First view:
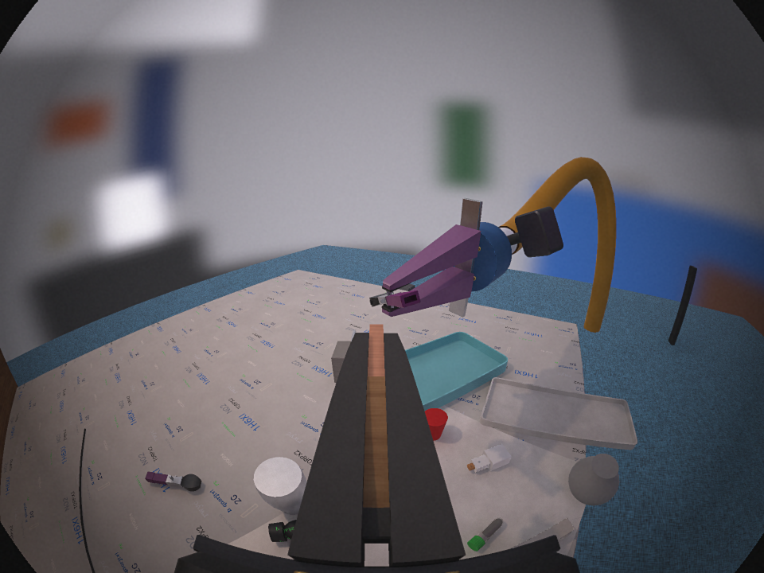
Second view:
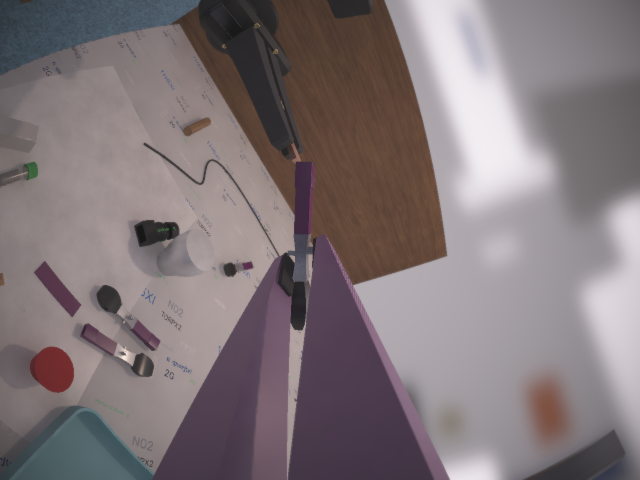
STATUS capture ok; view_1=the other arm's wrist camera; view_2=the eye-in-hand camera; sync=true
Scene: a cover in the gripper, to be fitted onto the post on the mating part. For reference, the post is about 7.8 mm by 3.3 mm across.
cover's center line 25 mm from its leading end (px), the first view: (398, 298)

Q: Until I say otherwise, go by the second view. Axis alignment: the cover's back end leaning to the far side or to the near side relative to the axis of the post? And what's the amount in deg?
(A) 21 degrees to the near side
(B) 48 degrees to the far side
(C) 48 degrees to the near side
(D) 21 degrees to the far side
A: D

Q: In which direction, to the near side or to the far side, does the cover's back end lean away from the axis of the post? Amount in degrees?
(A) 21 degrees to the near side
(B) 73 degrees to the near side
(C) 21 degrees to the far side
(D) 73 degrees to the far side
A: C
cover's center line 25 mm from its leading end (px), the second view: (303, 214)
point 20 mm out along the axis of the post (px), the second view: (307, 190)

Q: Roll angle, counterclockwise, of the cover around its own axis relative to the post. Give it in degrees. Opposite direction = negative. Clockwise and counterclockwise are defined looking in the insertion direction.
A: -13
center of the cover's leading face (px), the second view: (305, 163)
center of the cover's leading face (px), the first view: (410, 299)
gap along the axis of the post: 17.5 mm
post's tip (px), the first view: (376, 326)
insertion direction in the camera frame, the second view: [-0.33, -0.90, 0.29]
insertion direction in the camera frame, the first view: [0.02, 0.44, -0.90]
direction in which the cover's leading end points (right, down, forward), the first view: [0.26, -0.04, -0.96]

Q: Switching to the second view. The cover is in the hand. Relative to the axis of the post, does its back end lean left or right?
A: left

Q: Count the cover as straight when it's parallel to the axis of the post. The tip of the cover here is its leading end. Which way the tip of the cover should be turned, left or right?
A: It should be turned to the left.
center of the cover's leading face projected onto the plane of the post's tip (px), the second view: (295, 137)
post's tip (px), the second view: (296, 161)
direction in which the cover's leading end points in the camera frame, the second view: [0.04, -1.00, -0.08]
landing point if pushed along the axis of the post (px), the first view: (413, 313)

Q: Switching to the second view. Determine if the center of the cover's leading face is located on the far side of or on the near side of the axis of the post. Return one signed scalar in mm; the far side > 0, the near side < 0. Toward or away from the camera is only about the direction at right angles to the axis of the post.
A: -22.4

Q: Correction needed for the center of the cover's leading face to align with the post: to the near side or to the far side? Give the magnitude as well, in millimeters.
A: 22.4 mm to the far side

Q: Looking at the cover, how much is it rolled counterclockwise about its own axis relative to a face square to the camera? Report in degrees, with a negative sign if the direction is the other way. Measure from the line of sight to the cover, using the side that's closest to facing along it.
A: 8

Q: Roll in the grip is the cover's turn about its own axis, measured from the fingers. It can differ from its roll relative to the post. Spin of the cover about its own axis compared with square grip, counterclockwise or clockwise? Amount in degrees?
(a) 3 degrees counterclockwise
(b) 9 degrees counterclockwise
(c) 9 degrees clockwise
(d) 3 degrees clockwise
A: c

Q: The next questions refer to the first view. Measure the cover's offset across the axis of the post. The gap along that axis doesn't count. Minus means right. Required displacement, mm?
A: 21.9 mm

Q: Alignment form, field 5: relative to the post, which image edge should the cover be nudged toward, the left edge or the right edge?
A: Left edge
